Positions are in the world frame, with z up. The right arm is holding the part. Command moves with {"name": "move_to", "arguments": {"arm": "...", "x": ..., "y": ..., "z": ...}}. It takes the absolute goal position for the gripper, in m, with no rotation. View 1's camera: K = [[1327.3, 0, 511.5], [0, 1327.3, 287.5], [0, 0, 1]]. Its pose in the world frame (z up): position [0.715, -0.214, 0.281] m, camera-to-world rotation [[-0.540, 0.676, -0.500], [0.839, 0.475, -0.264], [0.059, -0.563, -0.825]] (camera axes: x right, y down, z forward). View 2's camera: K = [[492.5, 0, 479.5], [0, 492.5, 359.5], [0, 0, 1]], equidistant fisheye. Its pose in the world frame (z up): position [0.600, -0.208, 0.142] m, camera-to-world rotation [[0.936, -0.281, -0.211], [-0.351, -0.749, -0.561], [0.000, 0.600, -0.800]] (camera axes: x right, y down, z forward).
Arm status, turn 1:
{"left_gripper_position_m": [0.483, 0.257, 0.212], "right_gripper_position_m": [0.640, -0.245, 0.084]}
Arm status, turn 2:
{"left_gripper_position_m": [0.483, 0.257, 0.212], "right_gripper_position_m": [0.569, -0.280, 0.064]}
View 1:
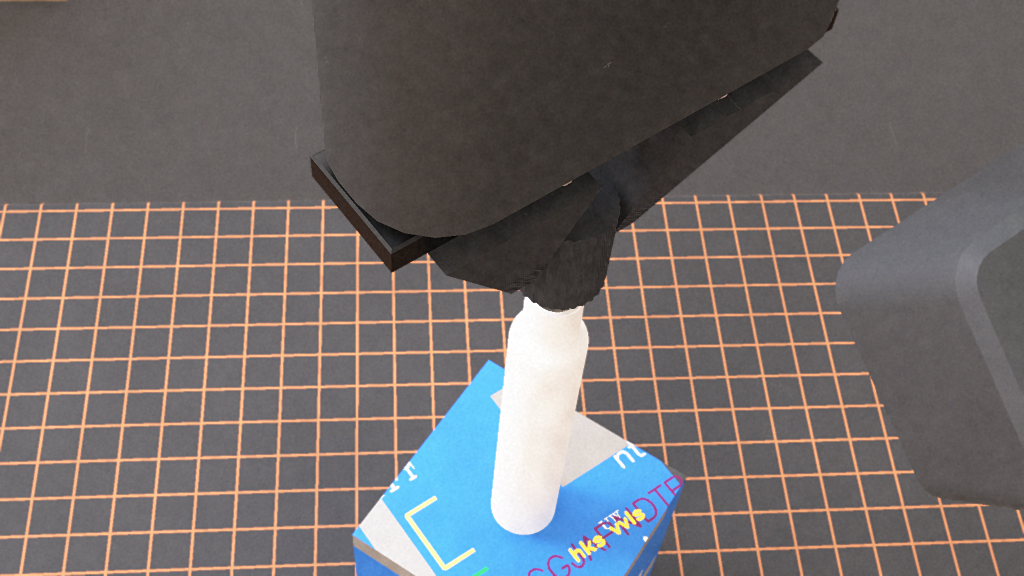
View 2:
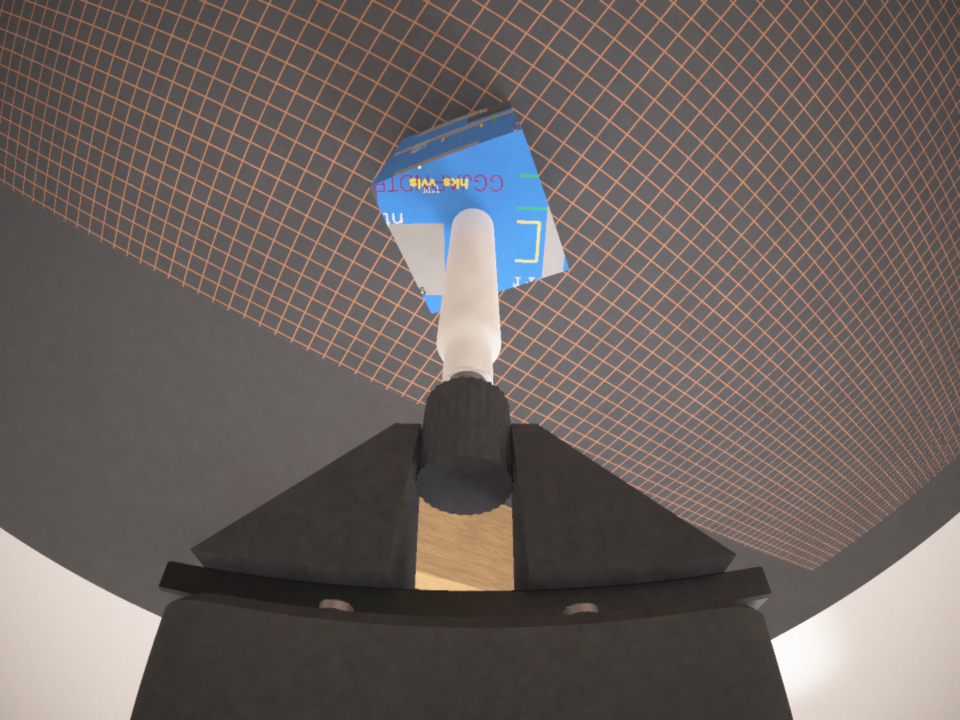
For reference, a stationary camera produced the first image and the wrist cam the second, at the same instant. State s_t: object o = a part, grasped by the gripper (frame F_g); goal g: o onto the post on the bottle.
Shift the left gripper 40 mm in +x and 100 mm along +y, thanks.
{"name": "move_to", "arguments": {"arm": "left", "x": 0.523, "y": 0.357, "z": 0.212}}
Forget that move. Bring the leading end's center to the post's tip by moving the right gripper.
{"name": "move_to", "arguments": {"arm": "right", "x": 0.569, "y": -0.280, "z": 0.056}}
